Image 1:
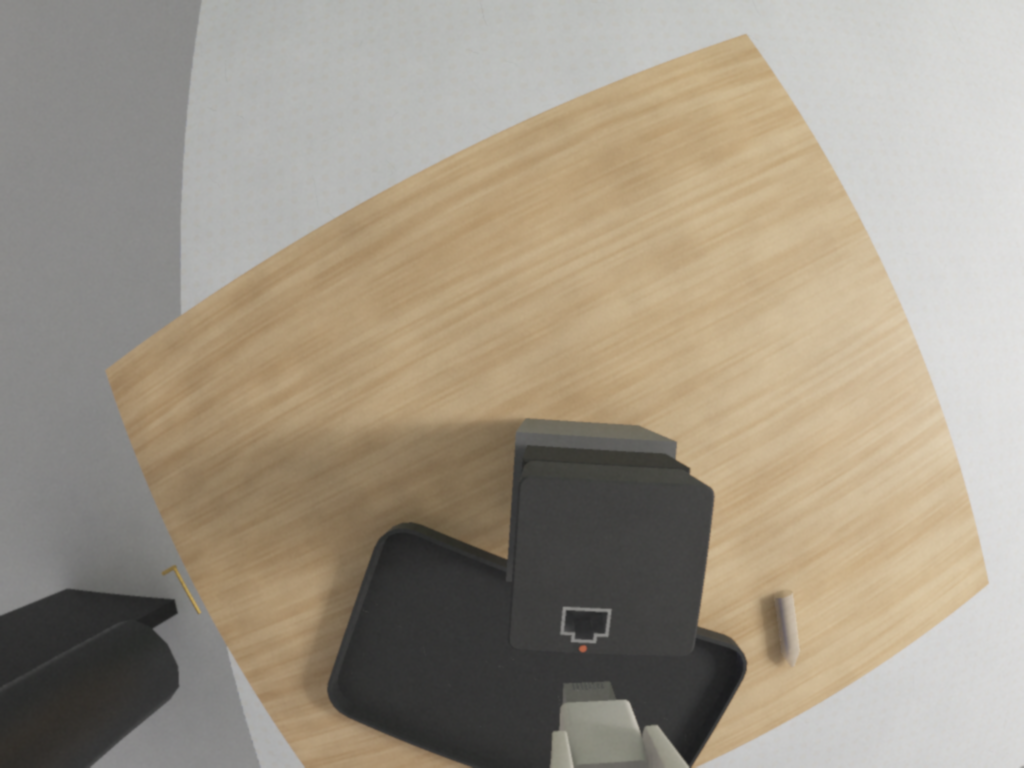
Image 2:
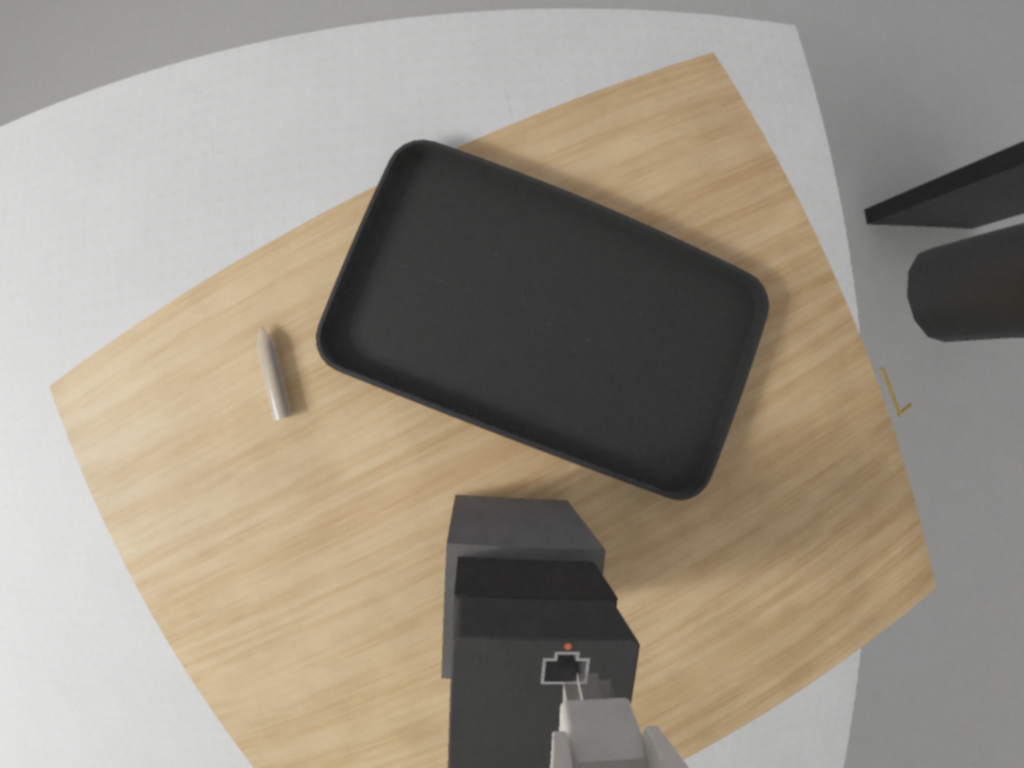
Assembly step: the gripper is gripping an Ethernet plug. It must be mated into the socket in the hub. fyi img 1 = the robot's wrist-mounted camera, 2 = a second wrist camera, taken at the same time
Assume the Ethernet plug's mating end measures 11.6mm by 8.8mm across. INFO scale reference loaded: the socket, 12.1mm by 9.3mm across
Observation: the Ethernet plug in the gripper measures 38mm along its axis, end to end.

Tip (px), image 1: [586, 693]
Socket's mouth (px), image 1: [585, 622]
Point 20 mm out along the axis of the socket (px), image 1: [590, 651]
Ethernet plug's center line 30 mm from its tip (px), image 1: [603, 762]
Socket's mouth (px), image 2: [565, 671]
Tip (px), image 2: [586, 691]
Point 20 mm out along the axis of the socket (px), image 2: [576, 705]
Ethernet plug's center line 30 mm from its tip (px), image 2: [603, 760]
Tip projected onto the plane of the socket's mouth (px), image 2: [569, 646]
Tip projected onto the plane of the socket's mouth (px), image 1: [581, 648]

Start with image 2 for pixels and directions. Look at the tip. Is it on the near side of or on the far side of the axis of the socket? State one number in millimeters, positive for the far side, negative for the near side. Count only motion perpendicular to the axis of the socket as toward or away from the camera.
-7.8

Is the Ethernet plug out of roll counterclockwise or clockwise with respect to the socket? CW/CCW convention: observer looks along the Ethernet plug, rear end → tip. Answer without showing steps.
Counterclockwise

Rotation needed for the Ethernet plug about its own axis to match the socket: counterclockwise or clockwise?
Clockwise

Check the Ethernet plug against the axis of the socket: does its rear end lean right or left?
Left

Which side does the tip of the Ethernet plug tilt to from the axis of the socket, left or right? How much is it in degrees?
Right, 3°

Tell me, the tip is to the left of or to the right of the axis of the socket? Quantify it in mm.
Right, 3.6 mm

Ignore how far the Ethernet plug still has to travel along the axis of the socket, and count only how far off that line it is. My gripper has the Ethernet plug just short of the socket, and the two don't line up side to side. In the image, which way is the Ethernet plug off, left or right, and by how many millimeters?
Right, 3.6 mm

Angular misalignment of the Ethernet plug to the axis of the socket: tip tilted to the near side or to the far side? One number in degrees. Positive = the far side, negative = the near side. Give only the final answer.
1

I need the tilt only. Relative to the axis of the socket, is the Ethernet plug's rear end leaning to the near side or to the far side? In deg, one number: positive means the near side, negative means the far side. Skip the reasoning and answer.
1
